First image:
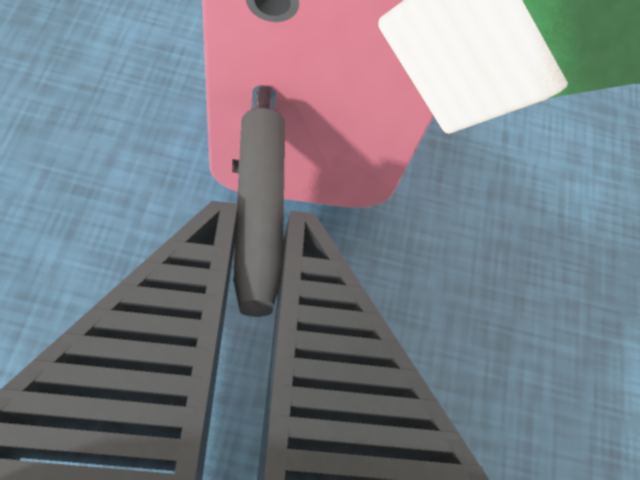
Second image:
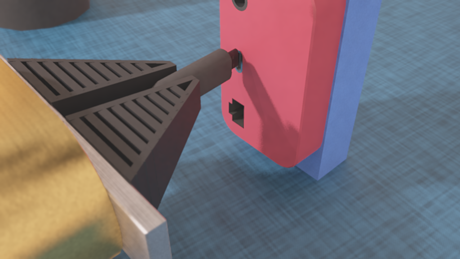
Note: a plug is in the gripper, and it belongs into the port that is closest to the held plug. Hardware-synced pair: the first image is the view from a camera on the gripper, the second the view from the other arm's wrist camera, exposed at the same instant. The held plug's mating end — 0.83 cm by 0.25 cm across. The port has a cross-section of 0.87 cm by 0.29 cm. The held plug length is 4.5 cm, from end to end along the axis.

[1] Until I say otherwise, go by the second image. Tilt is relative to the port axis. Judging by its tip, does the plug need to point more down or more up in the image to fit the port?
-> down
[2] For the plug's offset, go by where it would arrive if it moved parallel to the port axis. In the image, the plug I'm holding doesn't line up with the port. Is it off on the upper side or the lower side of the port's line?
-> upper
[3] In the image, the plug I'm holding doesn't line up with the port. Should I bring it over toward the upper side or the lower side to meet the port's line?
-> lower
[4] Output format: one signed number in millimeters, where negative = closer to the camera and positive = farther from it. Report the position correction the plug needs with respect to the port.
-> 1.7
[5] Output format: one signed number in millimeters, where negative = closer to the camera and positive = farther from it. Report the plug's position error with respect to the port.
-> -1.7
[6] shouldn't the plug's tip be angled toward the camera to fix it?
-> yes
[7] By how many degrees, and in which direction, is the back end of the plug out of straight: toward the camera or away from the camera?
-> 4°, toward the camera
